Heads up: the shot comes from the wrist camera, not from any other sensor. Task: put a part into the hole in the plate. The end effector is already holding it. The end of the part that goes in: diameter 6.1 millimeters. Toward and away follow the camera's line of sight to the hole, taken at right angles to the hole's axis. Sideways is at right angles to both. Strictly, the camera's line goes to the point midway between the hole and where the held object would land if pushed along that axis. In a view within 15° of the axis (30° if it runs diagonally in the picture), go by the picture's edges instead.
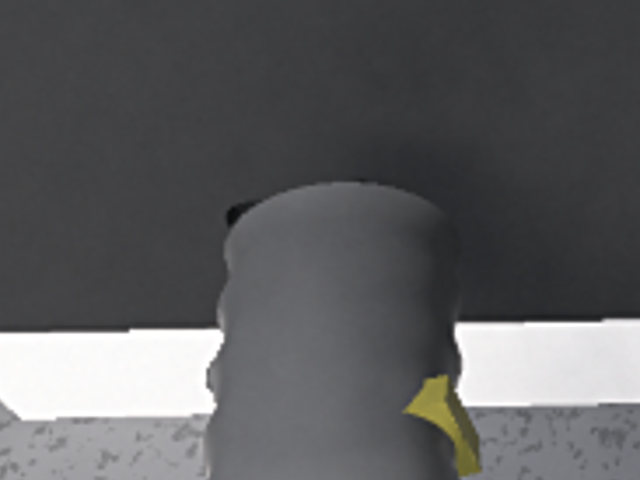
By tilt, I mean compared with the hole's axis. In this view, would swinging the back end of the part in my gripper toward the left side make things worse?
No

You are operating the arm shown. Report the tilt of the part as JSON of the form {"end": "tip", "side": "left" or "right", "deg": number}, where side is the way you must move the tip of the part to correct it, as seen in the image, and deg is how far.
{"end": "tip", "side": "right", "deg": 11}

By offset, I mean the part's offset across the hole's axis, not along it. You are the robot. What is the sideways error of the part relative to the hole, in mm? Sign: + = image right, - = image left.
+5 mm

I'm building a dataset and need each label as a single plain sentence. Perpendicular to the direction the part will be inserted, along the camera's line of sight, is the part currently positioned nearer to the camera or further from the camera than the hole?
It is positioned nearer to the camera.

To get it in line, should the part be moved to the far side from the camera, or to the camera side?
To the far side from the camera, 14 mm.
